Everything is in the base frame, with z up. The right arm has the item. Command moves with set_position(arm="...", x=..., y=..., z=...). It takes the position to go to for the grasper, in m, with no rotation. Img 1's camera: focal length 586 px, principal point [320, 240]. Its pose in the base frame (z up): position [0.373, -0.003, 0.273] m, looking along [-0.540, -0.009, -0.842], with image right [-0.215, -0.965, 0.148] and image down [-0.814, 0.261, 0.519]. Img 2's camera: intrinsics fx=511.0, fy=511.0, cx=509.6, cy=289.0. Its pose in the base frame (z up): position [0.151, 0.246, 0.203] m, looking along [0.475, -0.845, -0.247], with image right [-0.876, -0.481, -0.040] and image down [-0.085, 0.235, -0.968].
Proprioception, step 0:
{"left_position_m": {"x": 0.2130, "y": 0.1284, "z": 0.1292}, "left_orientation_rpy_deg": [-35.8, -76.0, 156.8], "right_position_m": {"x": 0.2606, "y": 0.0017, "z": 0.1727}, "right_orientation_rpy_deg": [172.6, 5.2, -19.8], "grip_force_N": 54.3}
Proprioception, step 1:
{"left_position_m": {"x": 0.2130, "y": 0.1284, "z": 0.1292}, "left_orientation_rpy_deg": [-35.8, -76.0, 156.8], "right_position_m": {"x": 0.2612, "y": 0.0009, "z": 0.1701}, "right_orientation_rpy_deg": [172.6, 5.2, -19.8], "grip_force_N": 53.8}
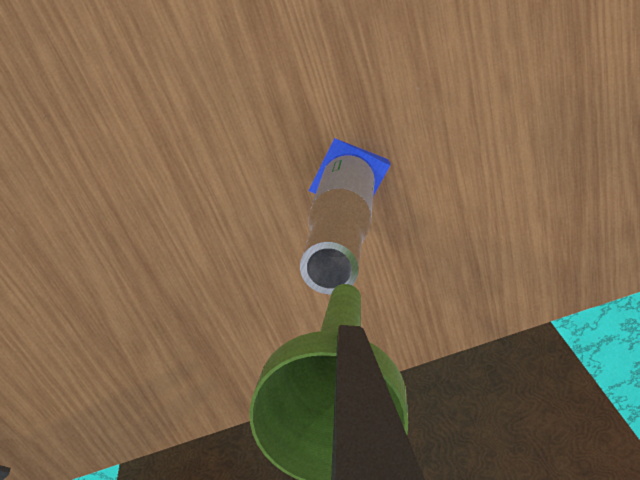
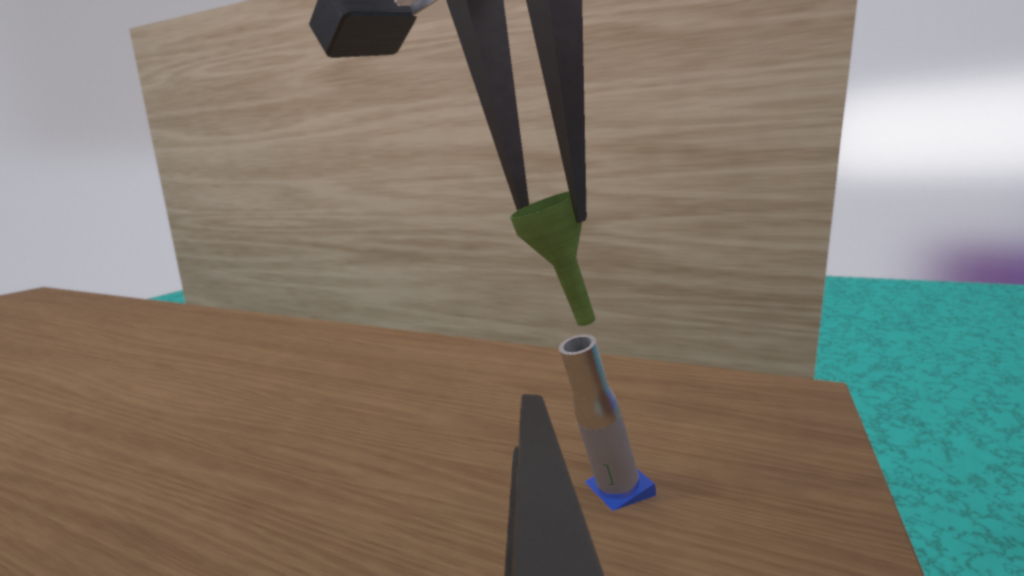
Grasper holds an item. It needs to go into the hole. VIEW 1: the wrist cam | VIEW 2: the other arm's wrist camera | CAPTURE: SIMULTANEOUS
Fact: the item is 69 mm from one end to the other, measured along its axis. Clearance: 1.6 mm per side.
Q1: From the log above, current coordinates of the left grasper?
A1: {"x": 0.2130, "y": 0.1284, "z": 0.1292}

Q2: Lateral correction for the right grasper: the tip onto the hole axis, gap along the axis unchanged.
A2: set_position(arm="right", x=0.2676, y=0.0063, z=0.1677)
